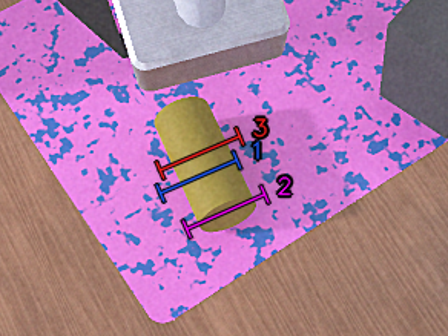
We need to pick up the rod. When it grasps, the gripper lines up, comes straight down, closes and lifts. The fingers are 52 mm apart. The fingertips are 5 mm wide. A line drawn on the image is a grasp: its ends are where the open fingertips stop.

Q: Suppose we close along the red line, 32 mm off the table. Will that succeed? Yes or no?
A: No
